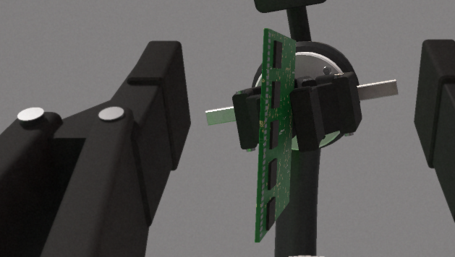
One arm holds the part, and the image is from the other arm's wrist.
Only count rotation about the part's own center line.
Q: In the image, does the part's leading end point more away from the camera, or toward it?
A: toward

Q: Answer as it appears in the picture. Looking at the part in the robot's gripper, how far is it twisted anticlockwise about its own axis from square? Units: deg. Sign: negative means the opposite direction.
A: -12
